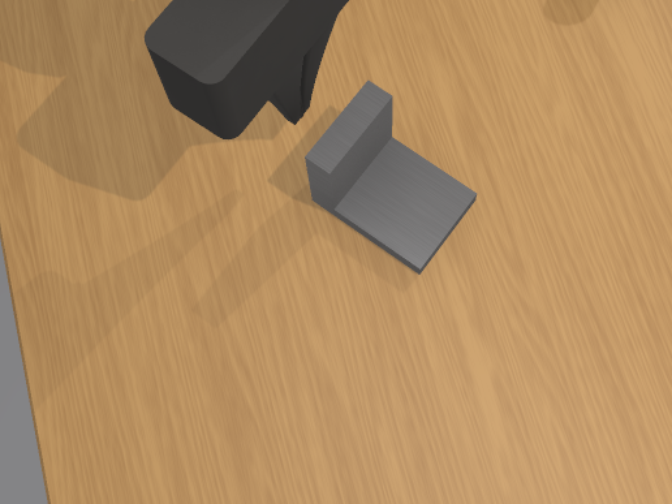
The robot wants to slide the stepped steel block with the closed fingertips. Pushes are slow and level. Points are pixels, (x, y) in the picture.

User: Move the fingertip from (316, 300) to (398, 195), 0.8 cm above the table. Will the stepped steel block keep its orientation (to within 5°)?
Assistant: No
